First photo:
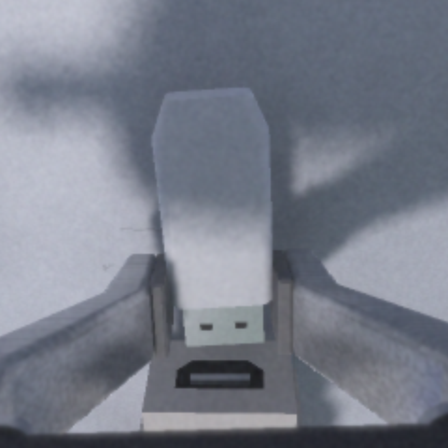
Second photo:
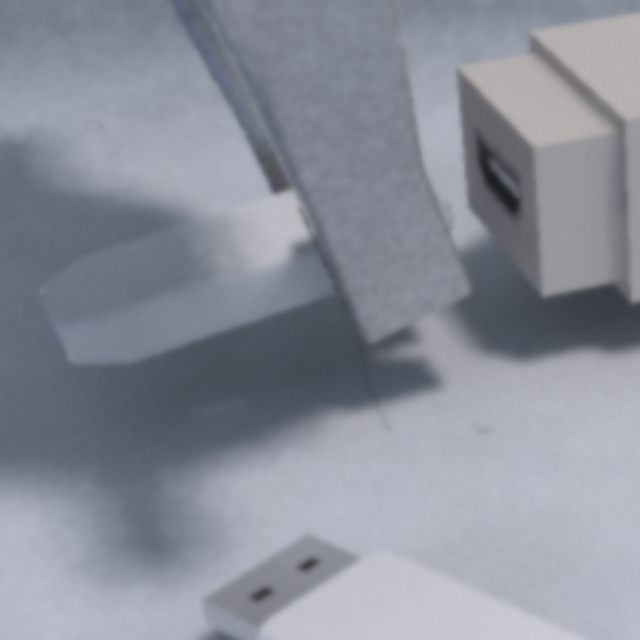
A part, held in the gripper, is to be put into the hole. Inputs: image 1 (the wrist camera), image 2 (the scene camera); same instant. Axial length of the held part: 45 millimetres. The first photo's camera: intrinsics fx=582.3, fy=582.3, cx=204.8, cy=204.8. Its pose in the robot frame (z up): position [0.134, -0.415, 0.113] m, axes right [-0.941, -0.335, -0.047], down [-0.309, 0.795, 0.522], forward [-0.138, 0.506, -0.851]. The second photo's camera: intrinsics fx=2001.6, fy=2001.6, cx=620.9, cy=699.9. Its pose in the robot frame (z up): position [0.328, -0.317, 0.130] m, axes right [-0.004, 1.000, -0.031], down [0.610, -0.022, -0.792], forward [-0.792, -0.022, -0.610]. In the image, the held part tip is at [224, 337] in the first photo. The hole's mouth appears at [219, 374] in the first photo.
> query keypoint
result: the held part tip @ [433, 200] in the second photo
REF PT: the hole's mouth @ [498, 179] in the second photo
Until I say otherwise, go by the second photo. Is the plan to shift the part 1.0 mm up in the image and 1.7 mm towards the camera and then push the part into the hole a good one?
Not yet. Swing the part's rear end 7.2° up in the image, pivoting on its leading end. Roll it 2.7° clockwise, as seen from its rear end. Then make that move, and guide it straight in.
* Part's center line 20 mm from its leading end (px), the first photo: [218, 241]
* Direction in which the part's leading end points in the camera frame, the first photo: [0.07, 0.91, 0.41]
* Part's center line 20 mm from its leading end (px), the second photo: [271, 254]
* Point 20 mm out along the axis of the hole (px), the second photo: [332, 210]
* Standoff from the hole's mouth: 7.8 mm
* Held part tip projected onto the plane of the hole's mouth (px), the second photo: [496, 188]
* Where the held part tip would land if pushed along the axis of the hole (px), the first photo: [225, 367]
